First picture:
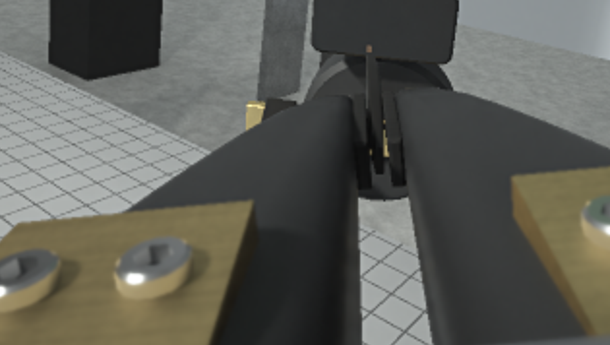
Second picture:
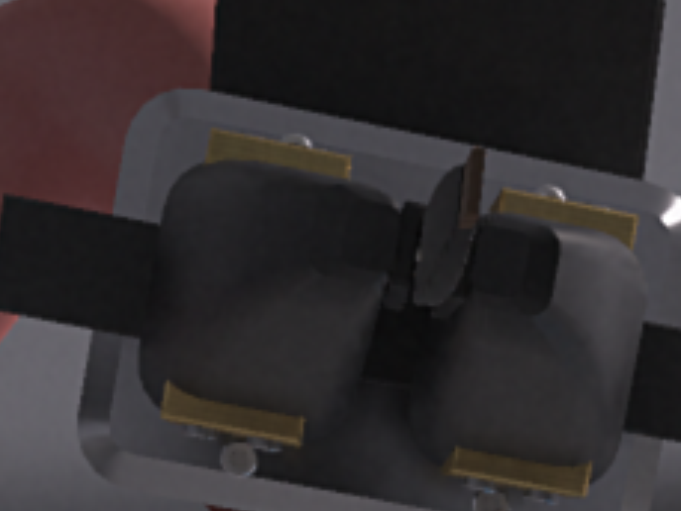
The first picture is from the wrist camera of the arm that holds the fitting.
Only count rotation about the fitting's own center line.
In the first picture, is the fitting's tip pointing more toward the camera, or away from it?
Away

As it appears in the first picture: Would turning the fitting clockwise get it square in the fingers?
No
